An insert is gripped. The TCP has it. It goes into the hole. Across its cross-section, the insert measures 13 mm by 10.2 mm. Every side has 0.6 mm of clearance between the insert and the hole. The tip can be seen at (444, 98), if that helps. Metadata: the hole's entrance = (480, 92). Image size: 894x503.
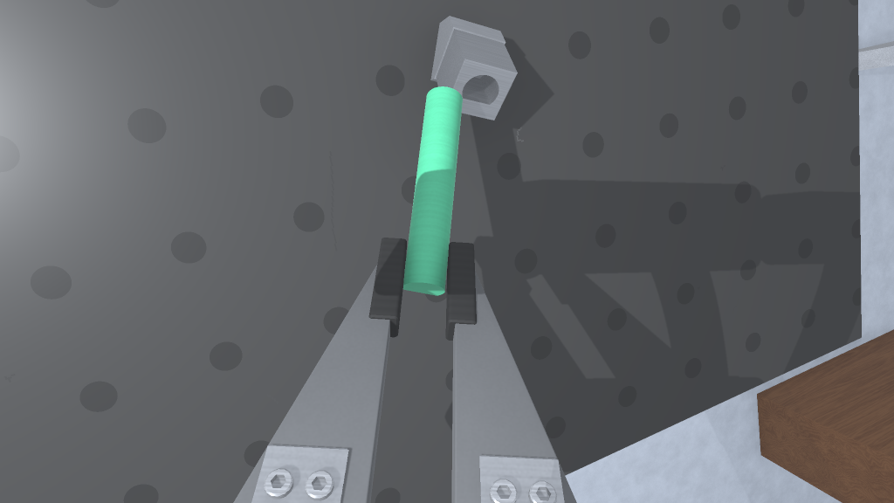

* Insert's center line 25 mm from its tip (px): (438, 158)
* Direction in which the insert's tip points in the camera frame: [0.09, -0.92, 0.38]
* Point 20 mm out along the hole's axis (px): (492, 123)
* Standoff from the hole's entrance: 7.7 mm
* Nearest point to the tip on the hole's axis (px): (484, 103)
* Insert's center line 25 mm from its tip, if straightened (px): (456, 141)
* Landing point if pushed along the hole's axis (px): (441, 87)
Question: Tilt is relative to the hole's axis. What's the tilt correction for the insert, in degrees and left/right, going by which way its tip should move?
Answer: 18.4° left
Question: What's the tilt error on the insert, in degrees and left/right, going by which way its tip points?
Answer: 18.4° right
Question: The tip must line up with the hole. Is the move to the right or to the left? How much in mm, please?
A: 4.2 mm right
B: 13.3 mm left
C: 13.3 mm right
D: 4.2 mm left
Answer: C
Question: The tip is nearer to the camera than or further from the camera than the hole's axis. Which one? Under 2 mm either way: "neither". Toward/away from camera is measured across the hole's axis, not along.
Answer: Nearer
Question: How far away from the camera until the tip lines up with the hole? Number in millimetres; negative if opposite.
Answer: 7.6
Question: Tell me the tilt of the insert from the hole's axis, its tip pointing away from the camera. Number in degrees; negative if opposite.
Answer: -14.0
